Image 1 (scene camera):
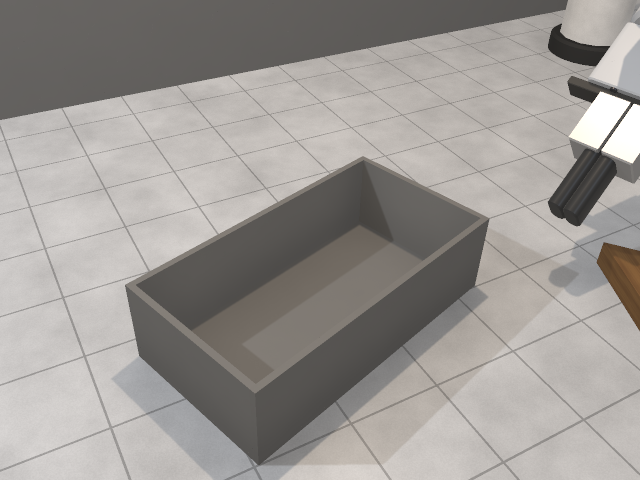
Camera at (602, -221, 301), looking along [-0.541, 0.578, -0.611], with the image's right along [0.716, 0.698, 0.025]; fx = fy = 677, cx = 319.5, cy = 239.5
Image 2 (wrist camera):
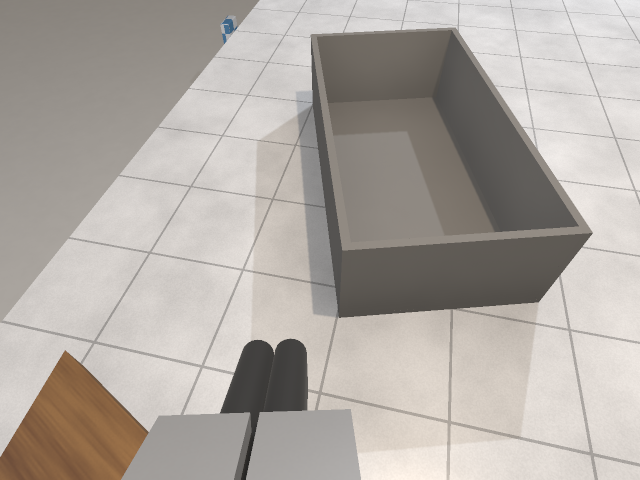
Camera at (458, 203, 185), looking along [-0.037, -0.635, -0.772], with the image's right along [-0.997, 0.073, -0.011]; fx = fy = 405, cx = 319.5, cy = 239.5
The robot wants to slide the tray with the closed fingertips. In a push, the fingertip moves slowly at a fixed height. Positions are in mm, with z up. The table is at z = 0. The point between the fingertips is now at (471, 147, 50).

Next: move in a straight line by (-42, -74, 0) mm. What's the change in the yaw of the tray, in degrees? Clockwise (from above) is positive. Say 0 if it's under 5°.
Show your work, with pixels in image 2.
The push goes from (275, 368) to (366, 206).
In image 2, it goes mostly up.
The center of mass is at (405, 157). Projected to the push's height, it's at (413, 115).
The push's line passes through the center of mass.
Pushing up, through the center of mass, slides it with almost no turn.
Answer: 0

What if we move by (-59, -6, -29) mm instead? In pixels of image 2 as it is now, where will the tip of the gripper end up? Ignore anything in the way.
(425, 371)

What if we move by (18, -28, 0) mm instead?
(228, 300)

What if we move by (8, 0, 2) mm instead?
(251, 367)

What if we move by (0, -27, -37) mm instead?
(283, 342)

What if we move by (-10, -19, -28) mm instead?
(306, 349)

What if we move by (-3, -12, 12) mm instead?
(281, 319)

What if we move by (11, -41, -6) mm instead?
(249, 279)
